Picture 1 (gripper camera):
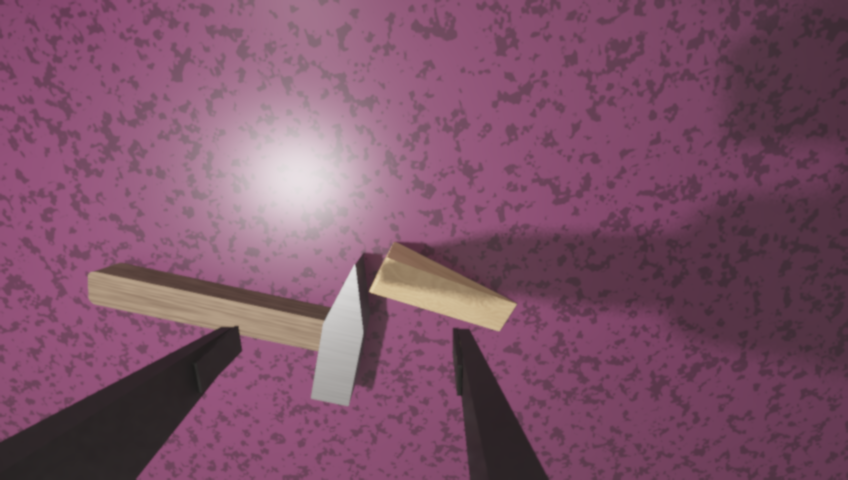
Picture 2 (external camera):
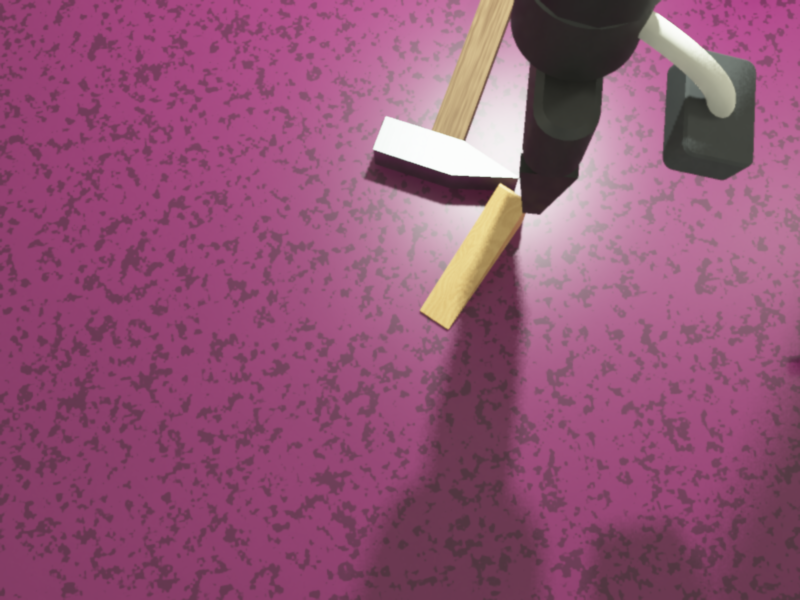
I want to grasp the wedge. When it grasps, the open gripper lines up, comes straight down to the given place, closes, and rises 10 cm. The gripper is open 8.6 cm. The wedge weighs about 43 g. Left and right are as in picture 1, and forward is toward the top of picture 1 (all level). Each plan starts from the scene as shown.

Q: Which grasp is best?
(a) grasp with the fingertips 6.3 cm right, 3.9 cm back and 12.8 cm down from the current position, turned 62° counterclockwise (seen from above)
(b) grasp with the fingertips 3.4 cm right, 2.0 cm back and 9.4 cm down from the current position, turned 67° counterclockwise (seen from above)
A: (a)

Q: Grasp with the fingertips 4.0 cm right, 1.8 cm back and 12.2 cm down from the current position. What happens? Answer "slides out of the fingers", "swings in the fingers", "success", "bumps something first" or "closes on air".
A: bumps something first

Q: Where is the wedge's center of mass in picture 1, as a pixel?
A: (430, 284)

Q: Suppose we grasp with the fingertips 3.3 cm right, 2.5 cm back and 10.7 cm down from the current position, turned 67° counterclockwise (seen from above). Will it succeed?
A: Yes.

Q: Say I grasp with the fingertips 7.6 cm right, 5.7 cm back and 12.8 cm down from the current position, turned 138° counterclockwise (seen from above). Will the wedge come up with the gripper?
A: No.

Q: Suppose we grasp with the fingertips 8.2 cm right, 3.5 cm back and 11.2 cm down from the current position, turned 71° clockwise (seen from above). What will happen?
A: The fingers miss it, and close on air.

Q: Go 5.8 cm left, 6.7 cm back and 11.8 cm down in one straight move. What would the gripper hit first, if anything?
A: The hammer

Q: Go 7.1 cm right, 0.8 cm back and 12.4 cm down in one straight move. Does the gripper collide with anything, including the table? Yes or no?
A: Yes

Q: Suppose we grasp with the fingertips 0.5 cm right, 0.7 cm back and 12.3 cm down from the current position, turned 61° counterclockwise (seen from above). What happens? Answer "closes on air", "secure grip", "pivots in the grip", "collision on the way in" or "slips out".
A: collision on the way in

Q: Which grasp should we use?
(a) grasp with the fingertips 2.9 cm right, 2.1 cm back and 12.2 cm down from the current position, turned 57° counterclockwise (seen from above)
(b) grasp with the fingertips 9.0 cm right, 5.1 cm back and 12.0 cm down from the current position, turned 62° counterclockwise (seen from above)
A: (a)
